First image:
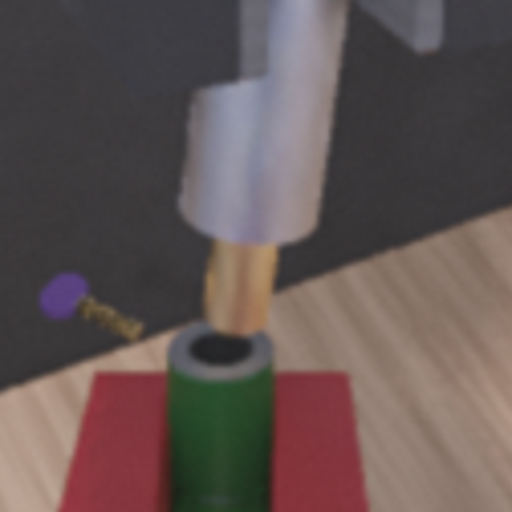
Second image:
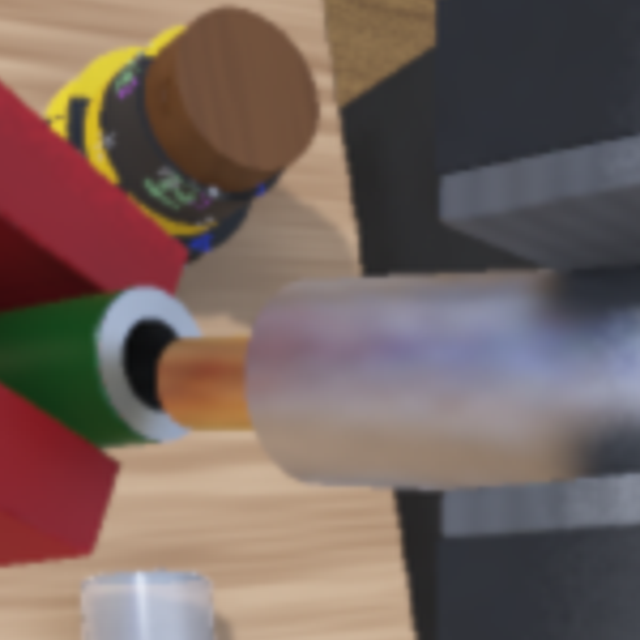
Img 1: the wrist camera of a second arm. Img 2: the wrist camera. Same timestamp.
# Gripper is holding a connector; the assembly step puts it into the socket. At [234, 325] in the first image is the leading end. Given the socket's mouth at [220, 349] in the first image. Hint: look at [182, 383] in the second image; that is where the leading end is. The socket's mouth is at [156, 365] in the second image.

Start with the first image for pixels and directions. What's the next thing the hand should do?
Swing the connector's rear end 6° left, pivoting on its leading end. Move the connector 1 mm left and 1 mm toward the camera. Then guide it straight in.
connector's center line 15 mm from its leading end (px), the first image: [254, 169]
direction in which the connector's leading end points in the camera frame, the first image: [-0.13, 0.94, 0.32]
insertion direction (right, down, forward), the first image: [-0.02, 0.94, 0.34]
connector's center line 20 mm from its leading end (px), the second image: [438, 383]
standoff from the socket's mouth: 2 mm
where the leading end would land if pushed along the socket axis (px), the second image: [158, 386]
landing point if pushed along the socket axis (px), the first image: [234, 344]

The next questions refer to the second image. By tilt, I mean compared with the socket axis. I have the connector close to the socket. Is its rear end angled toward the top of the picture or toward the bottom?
Bottom
